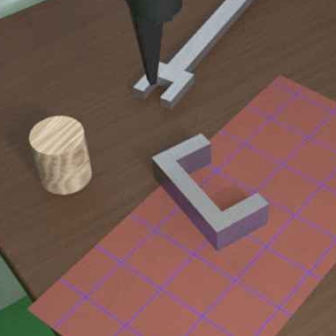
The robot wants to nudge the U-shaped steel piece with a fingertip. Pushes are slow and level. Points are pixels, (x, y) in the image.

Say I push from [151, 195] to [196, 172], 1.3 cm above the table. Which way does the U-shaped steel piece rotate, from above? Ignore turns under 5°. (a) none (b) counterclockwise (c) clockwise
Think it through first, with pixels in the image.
In the image, it goes mostly right.
The center of mass is at [201, 193].
The push's line passes above the center of mass.
Pushing right, above the center of mass, turns it clockwise.
Answer: c
